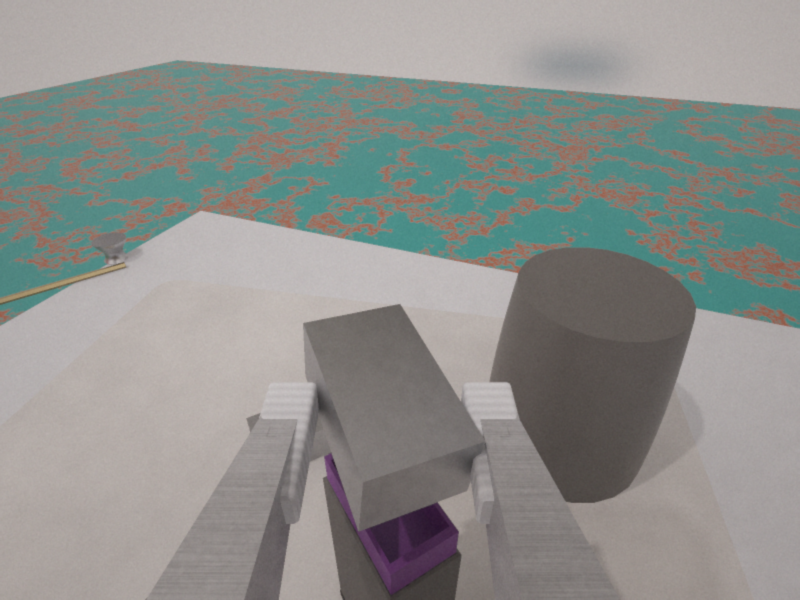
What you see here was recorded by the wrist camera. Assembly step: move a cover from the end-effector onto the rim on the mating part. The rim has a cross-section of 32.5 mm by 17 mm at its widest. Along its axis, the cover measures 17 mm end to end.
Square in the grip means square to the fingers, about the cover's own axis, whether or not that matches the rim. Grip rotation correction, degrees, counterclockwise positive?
-23°

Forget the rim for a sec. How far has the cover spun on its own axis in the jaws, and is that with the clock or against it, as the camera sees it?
23 degrees against the clock

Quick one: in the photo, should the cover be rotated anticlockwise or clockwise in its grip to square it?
It should be rotated clockwise in its grip.

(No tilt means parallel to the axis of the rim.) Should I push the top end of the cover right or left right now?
Left

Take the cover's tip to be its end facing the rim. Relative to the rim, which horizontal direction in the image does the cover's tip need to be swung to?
Right

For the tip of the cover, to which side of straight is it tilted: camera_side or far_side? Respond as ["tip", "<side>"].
["tip", "far_side"]

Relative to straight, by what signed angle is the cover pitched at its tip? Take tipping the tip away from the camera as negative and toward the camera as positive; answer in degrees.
-5°

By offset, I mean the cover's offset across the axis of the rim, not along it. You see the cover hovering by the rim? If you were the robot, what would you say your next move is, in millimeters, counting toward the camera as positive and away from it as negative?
+2.7 mm

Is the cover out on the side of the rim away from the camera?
Yes

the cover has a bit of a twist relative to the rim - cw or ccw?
cw

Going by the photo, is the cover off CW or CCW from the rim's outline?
It's off 8° CW.

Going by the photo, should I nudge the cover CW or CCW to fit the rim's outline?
Nudge it 8° CCW.

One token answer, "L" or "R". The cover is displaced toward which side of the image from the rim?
L
